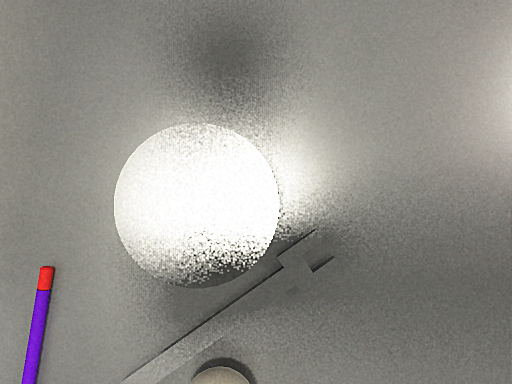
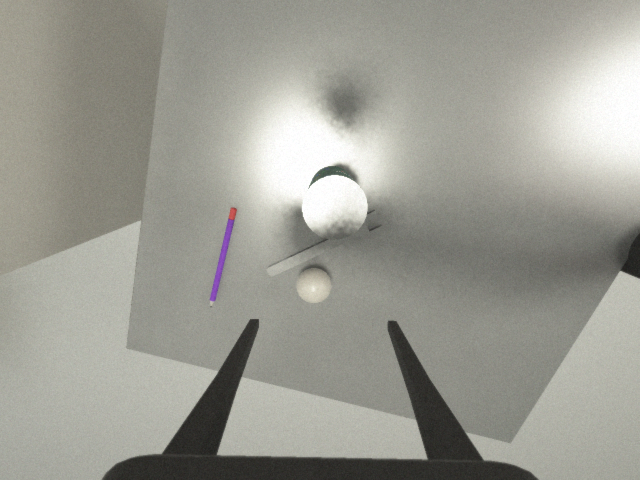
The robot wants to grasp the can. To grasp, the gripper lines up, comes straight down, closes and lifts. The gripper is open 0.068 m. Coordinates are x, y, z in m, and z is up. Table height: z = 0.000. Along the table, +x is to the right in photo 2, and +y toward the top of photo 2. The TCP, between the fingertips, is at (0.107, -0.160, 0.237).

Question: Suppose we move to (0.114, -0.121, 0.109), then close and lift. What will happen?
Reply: It's held firmly, and lifts cleanly.

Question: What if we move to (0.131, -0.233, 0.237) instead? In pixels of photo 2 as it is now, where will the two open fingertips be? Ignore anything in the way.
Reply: (306, 429) and (420, 431)

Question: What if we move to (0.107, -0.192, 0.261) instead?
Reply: (252, 407) and (393, 409)

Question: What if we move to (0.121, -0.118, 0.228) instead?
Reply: (284, 241) and (416, 243)
